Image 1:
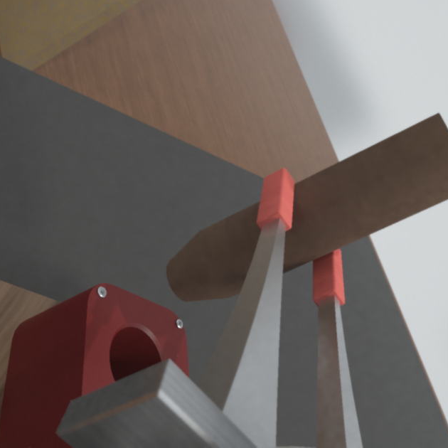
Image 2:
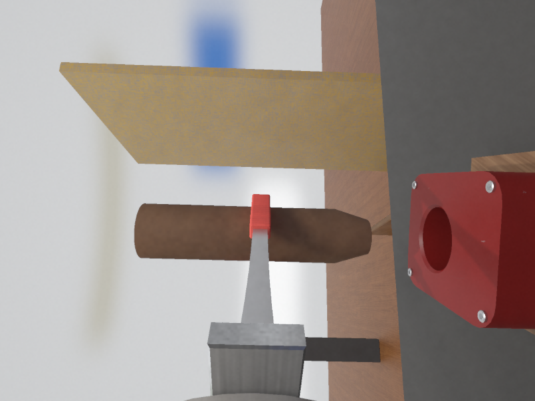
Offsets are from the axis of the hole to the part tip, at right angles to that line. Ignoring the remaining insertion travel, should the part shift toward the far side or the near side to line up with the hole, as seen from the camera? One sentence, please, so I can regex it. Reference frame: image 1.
It should shift toward the near side.

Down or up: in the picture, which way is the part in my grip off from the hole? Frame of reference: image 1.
up

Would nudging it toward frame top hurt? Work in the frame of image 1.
Yes
